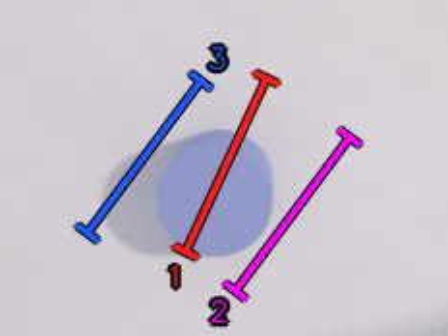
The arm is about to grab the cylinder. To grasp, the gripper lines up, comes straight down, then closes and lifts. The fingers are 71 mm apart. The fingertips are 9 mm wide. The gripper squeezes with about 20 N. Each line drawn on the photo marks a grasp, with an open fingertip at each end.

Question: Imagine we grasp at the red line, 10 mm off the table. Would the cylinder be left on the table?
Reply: No
